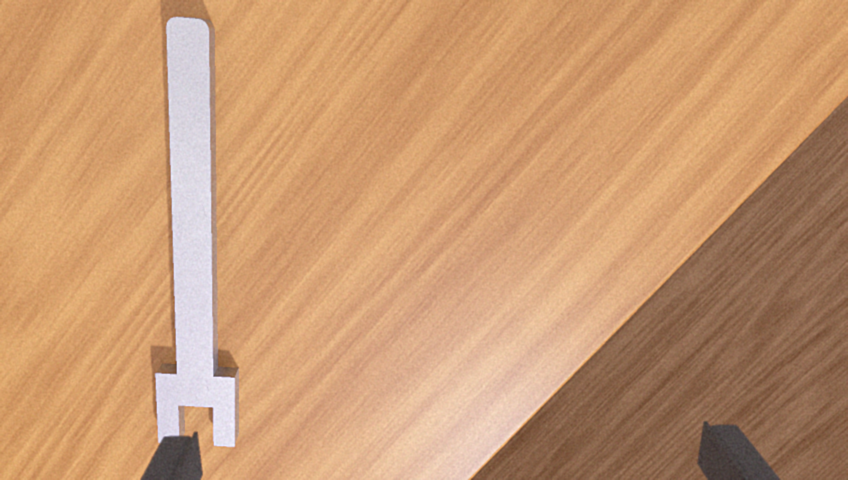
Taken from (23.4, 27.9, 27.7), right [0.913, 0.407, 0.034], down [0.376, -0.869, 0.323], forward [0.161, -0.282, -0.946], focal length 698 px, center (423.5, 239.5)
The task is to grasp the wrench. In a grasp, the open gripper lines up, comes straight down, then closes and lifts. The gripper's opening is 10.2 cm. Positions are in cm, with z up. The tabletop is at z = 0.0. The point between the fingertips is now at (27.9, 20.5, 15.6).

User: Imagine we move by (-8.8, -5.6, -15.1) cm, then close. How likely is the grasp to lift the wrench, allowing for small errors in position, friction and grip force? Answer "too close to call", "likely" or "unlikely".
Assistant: likely

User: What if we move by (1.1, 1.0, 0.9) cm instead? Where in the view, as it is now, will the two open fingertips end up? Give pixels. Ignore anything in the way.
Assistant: (262, 459) and (793, 448)

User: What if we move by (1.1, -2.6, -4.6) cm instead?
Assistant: (253, 439) and (618, 431)
